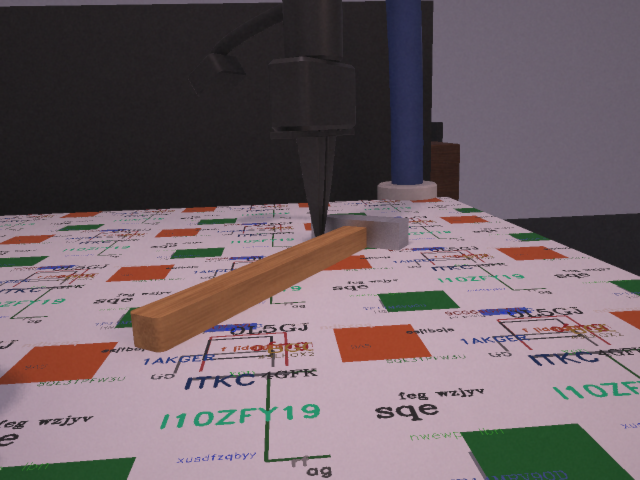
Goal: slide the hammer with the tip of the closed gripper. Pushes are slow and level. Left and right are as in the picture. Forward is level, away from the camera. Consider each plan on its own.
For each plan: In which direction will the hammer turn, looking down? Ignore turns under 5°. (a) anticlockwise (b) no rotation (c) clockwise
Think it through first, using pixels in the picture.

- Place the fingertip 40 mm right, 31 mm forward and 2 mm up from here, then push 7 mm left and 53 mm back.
Center of mass: [354, 235]
Path: [359, 226] to [356, 238]
Looking along the push, its line passes 1 mm left of the center of mass.
That leaves almost no lever to turn it.
Answer: b

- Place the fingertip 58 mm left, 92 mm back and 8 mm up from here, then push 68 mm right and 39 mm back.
Center of mass: [354, 235]
Path: [245, 253] to [333, 264]
Looking along the push, its line passes 106 mm right of the center of mass.
Pushing on the right turns it counterclockwise.
Answer: a
